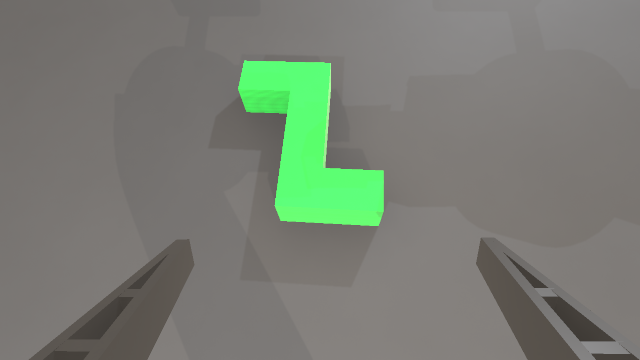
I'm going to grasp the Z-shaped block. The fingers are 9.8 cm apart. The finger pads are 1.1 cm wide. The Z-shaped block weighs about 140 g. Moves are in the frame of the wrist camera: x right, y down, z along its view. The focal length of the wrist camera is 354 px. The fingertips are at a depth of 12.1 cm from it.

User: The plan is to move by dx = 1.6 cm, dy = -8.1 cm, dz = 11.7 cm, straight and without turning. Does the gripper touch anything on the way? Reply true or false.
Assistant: false

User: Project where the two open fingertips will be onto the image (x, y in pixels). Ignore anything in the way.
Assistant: [277, 96] and [423, 93]

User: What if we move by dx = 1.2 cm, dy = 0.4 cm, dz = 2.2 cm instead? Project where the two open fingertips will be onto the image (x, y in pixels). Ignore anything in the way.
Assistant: [241, 251] and [484, 250]

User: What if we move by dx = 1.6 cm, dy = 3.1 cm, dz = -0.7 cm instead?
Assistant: [233, 350] and [538, 351]

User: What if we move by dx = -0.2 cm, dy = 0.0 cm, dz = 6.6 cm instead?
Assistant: [232, 227] and [418, 225]

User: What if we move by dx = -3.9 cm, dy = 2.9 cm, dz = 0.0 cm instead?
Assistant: [80, 335] and [363, 336]

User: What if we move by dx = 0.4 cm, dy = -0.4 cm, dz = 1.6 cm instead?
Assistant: [216, 233] and [469, 231]

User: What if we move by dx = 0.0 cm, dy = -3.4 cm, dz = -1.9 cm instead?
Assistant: [167, 148] and [506, 143]
